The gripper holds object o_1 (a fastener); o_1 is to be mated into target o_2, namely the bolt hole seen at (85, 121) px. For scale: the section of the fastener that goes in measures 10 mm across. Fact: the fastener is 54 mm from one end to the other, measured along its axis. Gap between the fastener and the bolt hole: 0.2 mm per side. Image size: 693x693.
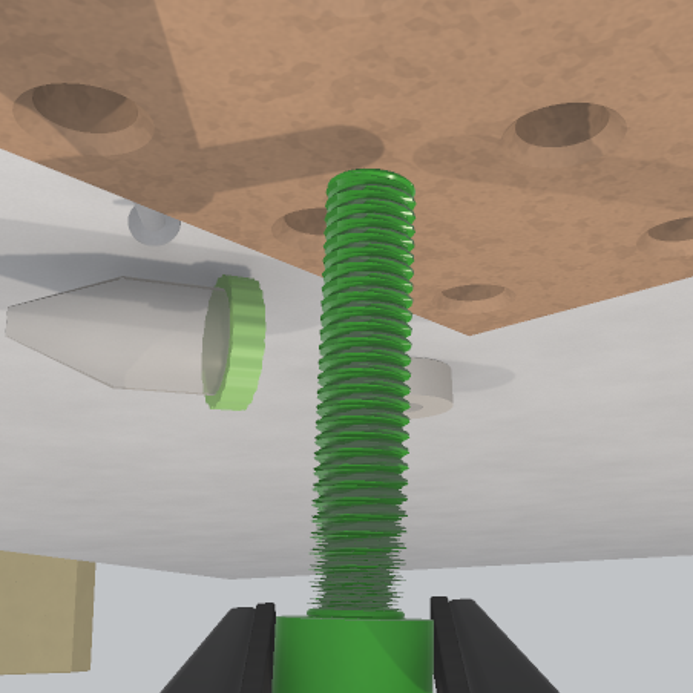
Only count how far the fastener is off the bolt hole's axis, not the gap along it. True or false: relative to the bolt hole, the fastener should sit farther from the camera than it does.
False
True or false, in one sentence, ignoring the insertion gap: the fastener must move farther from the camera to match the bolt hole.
False, it must not move farther from the camera.
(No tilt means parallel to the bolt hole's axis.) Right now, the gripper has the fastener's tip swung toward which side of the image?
Right
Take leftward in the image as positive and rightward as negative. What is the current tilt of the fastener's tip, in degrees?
-3.2°
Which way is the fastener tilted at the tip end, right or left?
Right
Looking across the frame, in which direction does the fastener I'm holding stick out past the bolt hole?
To the right.
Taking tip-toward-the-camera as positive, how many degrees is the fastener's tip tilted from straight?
2.6 degrees
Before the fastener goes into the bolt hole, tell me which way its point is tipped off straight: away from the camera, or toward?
Toward
